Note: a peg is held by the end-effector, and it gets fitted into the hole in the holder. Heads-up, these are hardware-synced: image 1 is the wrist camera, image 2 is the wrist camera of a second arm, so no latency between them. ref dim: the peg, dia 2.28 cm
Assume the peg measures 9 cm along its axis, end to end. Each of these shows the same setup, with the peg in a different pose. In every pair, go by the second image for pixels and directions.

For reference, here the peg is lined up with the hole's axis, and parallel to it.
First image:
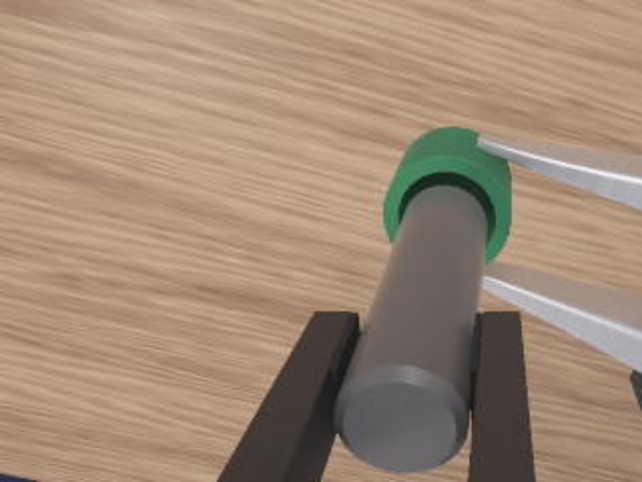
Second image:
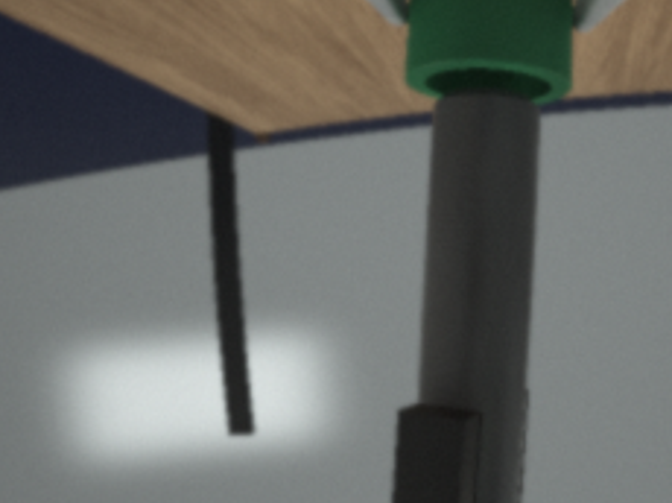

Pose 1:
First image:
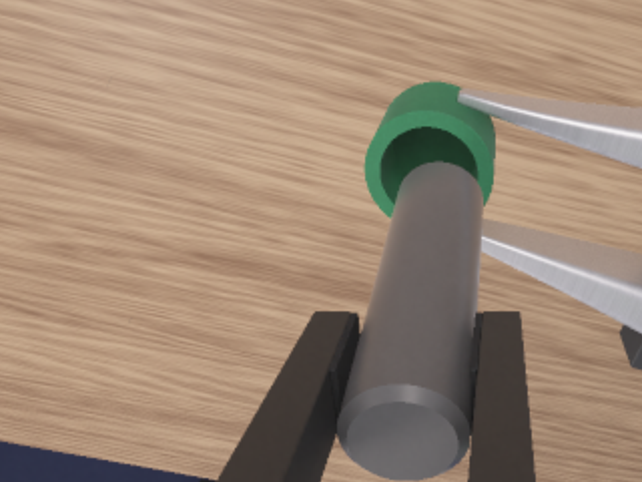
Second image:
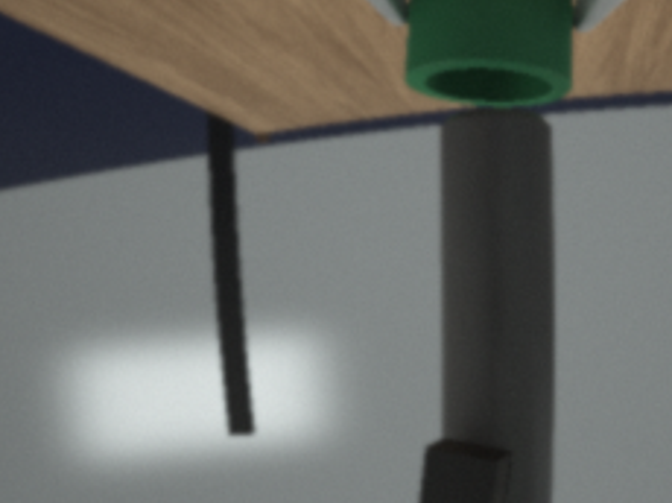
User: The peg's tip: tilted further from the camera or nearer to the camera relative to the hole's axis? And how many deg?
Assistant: further, 2 deg
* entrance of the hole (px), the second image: (488, 86)
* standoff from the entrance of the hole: 8.2 mm

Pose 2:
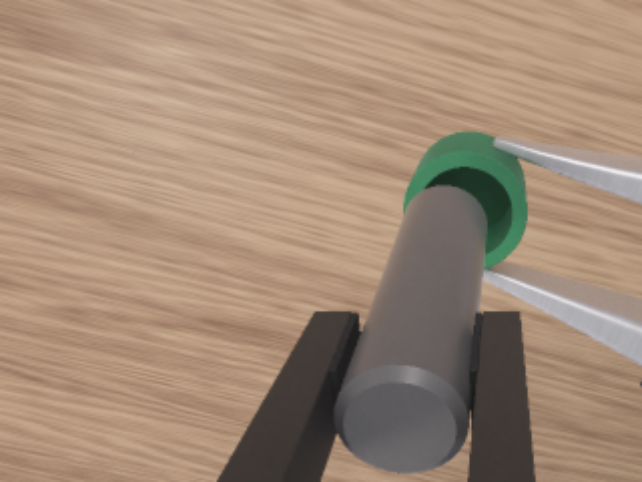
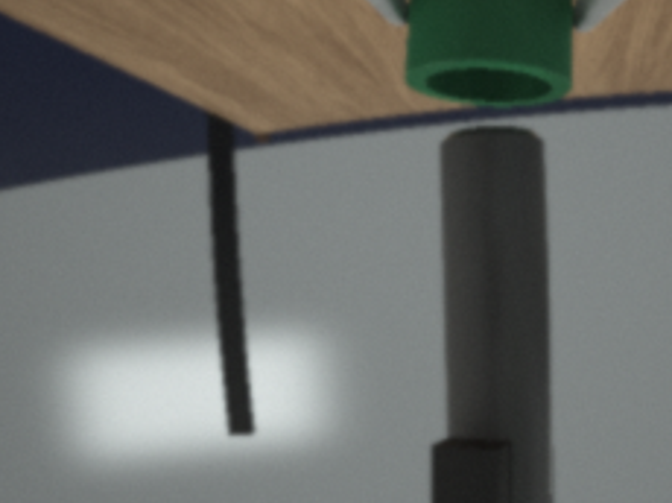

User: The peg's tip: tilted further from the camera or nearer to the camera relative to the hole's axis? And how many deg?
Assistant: further, 1 deg
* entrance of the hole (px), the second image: (488, 86)
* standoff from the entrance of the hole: 9.7 mm

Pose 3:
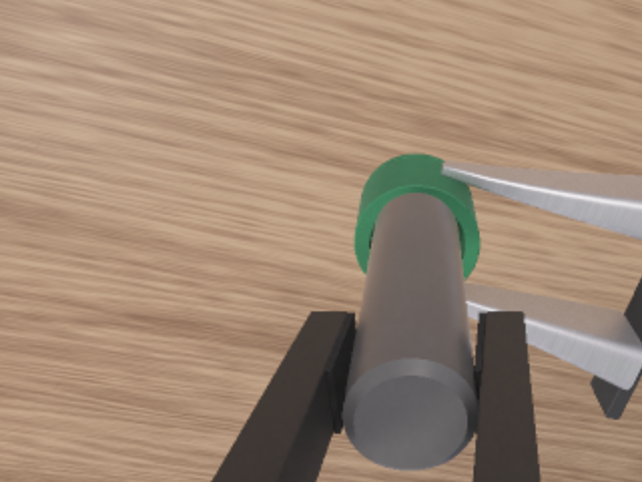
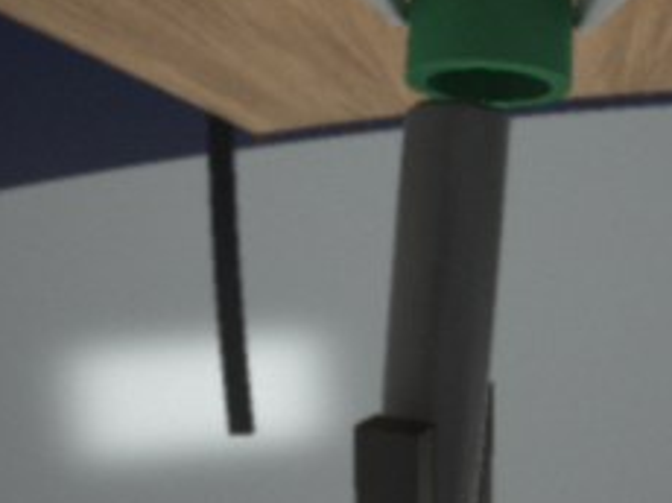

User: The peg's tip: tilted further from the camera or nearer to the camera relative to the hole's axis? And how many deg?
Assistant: nearer, 1 deg
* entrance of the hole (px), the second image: (488, 86)
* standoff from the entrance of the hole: 4.5 mm
